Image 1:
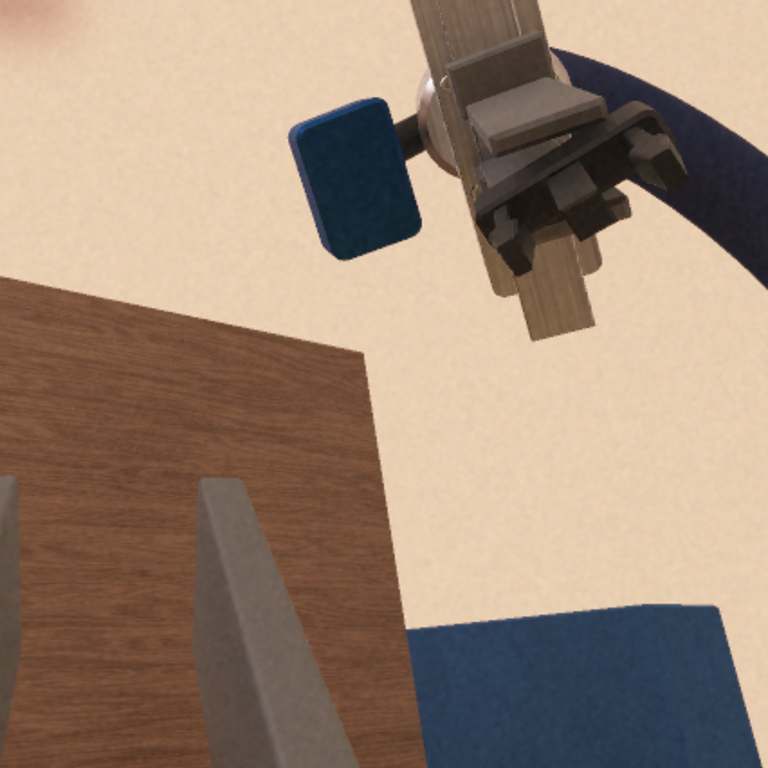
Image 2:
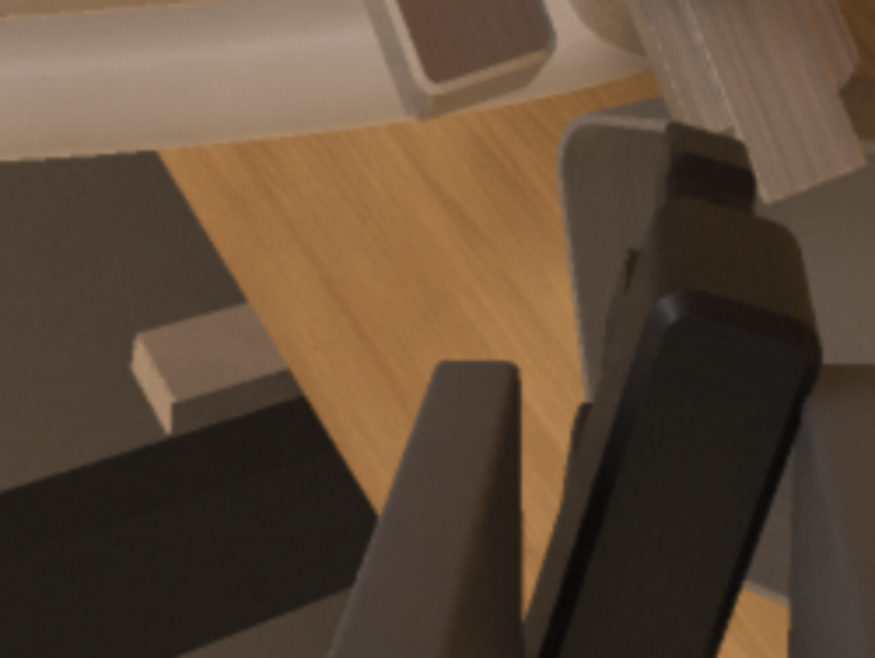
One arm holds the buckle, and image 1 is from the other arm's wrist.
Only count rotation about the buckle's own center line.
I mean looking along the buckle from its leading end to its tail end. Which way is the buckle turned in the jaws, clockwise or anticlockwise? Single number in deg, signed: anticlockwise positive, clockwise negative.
16.2
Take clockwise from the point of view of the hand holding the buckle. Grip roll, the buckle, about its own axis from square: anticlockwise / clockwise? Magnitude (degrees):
16.2° clockwise
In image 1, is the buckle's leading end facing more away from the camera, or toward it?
toward
